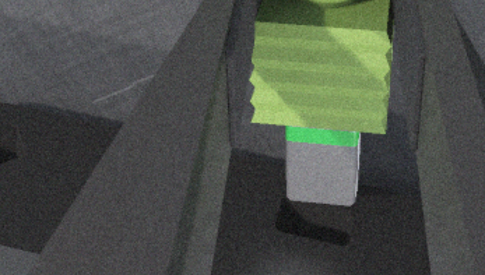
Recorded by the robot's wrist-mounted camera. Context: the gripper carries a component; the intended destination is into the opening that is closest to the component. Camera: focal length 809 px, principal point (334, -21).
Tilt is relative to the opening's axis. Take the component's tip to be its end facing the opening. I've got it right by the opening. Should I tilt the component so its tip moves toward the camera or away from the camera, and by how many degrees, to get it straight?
Tip toward the camera, 4°
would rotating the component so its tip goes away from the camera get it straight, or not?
no
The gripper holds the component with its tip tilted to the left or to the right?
The tip is tilted to the right.
